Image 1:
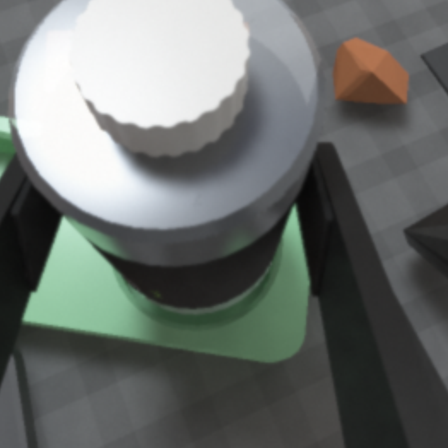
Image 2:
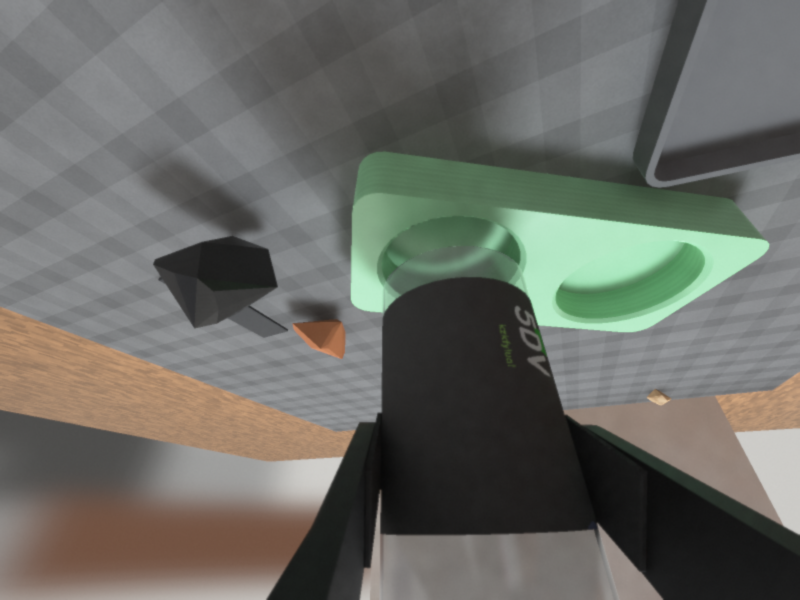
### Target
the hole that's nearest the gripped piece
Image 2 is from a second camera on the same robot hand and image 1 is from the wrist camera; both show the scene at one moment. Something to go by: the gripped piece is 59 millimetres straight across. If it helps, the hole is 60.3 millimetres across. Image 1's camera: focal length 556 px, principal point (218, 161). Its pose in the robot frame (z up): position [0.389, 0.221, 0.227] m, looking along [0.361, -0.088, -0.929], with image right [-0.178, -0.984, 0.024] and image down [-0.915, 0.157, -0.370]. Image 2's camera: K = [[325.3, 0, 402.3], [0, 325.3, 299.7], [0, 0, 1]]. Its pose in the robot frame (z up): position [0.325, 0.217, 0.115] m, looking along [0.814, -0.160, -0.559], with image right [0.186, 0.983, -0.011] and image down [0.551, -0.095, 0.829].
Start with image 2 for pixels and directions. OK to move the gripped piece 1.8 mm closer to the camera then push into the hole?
Not yet. Tilt the gripped piece's rear end 2° left, pivoting on its leading end. Then make that move, and slide it straight in.
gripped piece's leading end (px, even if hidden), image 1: (195, 230)
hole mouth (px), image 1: (196, 240)
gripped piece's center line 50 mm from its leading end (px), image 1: (186, 183)
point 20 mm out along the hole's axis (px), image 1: (195, 226)
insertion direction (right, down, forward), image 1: [-0.02, 0.37, 0.93]
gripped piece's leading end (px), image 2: (451, 290)
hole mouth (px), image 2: (449, 272)
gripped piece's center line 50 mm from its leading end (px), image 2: (467, 408)
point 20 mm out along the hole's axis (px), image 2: (453, 310)
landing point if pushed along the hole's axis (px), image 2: (450, 274)
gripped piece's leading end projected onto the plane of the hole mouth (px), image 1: (195, 235)
